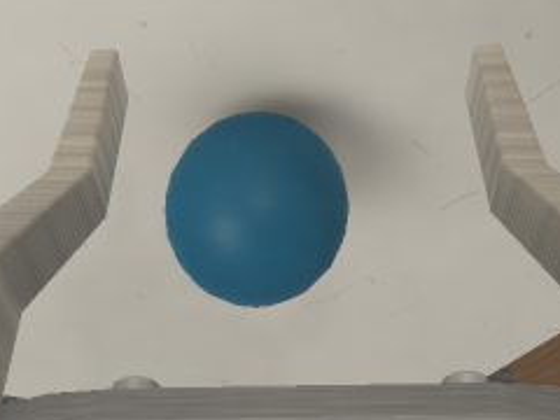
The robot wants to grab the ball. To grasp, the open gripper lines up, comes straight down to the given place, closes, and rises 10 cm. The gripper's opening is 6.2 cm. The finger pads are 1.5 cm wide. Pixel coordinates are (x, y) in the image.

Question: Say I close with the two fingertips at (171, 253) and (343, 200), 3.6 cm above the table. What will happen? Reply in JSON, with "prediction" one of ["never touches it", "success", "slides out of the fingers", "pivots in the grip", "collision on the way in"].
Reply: {"prediction": "success"}
